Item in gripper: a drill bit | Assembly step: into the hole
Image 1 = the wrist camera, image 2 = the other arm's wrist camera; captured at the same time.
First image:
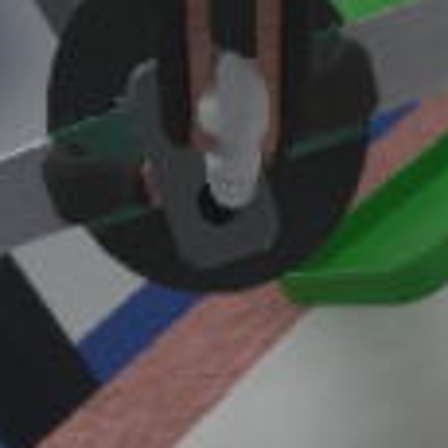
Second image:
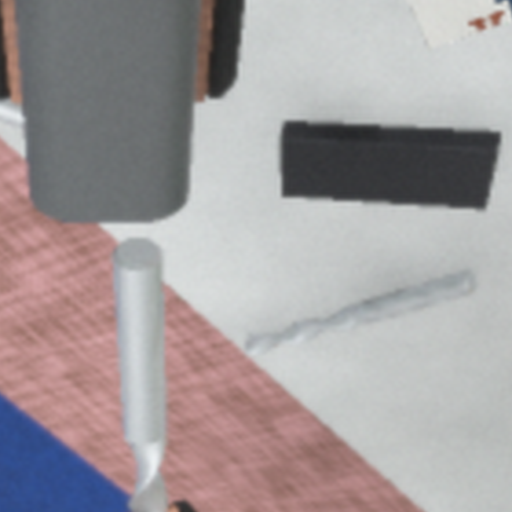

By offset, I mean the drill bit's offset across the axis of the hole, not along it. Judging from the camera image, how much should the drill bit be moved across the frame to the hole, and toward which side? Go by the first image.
2.8 mm toward the left
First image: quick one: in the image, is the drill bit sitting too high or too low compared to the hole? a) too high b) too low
a
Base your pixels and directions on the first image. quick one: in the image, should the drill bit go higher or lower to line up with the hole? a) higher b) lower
b
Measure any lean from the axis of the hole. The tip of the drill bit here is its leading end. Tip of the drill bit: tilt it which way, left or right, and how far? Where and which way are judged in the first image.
2° to the right
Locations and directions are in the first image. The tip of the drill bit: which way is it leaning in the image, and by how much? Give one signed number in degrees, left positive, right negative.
2°
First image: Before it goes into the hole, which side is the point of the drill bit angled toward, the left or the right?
It's angled toward the left.
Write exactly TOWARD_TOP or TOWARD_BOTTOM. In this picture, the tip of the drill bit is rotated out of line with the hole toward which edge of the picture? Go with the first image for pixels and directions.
TOWARD_BOTTOM
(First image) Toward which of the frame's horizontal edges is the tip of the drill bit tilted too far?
Toward the bottom edge
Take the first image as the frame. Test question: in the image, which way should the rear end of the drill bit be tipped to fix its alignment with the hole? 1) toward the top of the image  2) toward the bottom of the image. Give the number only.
2
